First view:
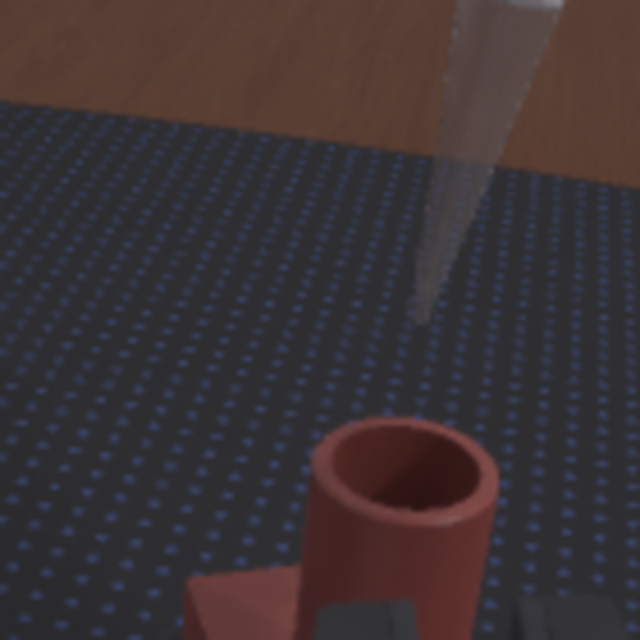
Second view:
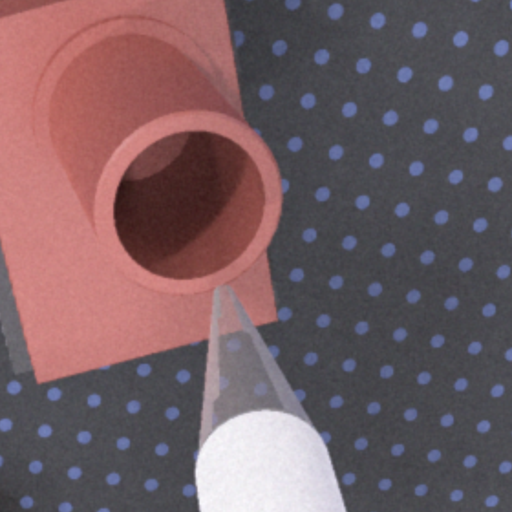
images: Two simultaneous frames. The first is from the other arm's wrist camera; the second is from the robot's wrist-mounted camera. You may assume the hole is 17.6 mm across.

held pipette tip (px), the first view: (417, 319)
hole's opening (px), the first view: (406, 466)
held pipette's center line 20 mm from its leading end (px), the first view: (464, 158)
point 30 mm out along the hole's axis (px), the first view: (438, 232)
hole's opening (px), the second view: (189, 206)
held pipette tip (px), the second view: (223, 294)
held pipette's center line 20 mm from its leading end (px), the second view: (240, 371)
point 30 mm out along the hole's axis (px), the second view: (253, 301)
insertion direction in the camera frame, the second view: [-0.11, -0.47, 0.88]
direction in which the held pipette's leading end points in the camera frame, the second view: [0.03, -0.48, 0.88]
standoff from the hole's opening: 17.1 mm
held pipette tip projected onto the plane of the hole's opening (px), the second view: (190, 241)
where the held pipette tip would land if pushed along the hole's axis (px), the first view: (400, 446)
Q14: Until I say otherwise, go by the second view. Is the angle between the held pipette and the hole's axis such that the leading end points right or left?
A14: right
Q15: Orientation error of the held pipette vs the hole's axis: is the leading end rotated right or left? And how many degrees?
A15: right, 8 degrees
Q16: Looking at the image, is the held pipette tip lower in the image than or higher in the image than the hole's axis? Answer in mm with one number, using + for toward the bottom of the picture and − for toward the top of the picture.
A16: 4.1
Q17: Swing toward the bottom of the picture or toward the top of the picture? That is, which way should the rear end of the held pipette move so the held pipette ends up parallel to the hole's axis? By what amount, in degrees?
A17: up, 1 degree
